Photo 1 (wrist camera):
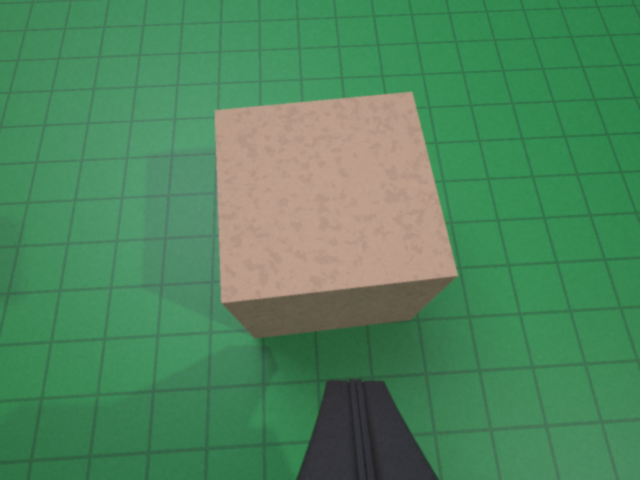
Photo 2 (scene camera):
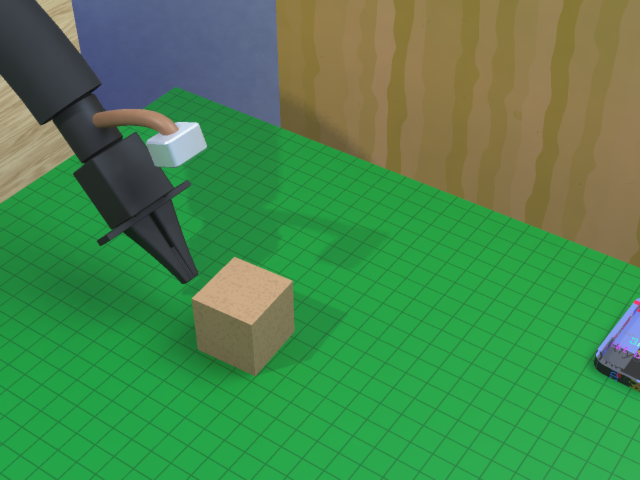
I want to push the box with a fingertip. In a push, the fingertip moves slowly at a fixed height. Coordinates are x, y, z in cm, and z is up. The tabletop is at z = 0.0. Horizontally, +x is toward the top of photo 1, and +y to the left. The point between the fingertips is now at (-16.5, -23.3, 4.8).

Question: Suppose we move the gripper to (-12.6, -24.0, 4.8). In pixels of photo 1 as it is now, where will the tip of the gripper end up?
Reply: (372, 257)

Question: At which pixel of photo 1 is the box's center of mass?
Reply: (325, 228)

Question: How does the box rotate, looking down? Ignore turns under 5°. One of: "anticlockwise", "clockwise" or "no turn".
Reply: anticlockwise
